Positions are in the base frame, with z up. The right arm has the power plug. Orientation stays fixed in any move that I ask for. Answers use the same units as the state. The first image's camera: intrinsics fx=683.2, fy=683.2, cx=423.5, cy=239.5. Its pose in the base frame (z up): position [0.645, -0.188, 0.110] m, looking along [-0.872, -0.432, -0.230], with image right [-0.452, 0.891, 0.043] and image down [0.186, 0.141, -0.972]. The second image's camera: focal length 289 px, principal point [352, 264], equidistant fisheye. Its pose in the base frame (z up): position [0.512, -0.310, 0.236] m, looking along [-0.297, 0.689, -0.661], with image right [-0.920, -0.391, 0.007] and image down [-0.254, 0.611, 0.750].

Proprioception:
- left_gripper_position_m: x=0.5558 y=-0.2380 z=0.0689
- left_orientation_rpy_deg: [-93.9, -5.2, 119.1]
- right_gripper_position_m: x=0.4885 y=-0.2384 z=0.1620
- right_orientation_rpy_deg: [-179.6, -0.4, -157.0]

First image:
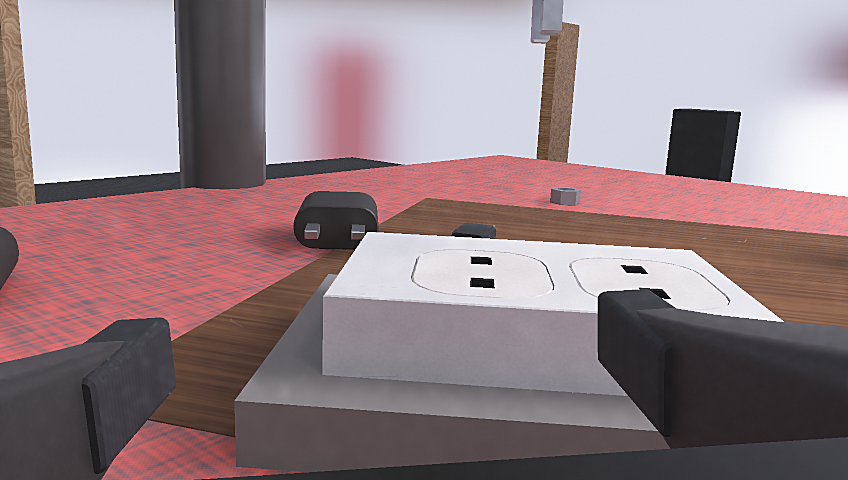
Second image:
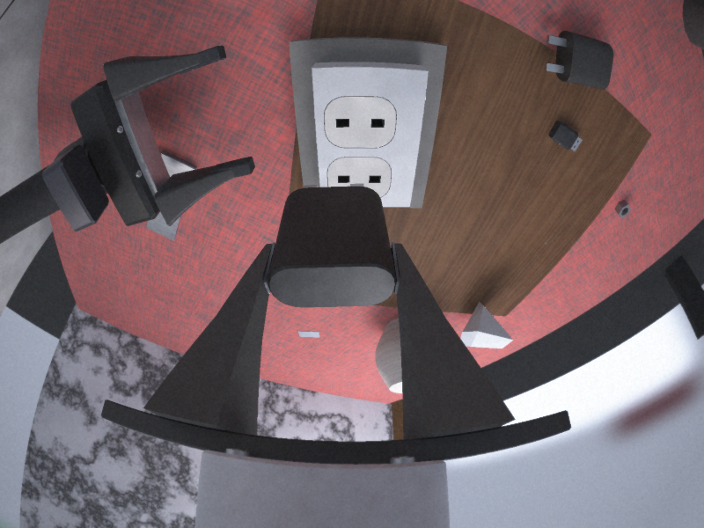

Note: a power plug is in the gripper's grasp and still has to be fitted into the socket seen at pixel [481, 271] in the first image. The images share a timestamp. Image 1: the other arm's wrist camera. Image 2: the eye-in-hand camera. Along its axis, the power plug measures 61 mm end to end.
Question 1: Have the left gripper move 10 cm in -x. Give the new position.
x=0.4558 y=-0.2380 z=0.0689

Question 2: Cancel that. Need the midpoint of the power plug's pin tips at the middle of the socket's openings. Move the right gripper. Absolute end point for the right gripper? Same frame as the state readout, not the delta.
x=0.4795 y=-0.2535 z=0.1026
